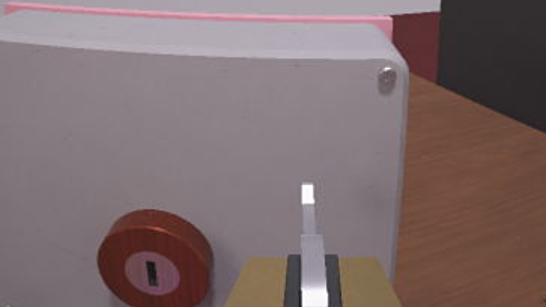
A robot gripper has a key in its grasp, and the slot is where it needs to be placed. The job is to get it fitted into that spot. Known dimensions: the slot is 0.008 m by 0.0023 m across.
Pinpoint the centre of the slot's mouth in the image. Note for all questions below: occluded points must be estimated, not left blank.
[152, 273]
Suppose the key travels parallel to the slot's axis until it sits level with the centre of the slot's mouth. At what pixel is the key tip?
[306, 174]
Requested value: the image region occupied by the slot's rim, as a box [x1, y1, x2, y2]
[145, 260, 158, 286]
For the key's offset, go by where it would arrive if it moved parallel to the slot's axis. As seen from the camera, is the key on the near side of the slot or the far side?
near
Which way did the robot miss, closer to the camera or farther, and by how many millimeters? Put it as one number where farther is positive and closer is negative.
-37.6 mm
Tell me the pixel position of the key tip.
[307, 188]
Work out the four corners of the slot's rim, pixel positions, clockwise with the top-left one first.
[145, 260], [155, 261], [158, 286], [149, 285]
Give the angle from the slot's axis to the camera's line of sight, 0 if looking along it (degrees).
39.2°
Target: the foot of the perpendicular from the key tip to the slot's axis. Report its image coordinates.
[146, 288]
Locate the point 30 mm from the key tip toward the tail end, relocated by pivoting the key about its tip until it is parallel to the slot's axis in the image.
[310, 269]
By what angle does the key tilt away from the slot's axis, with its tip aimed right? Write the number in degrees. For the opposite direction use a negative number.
0.0
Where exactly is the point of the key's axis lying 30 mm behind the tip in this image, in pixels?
[310, 269]
